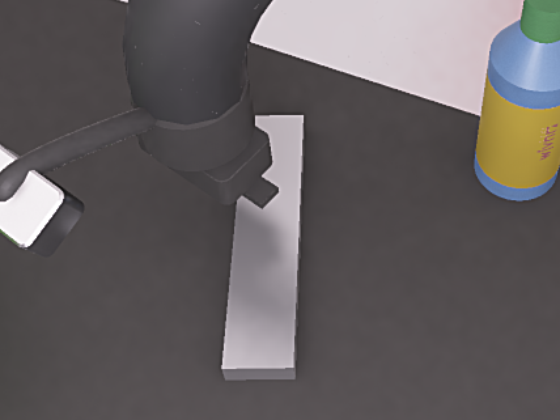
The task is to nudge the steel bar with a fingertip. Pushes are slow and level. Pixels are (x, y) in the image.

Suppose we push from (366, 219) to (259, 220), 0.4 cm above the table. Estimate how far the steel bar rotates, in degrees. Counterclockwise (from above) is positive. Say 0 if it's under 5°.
21
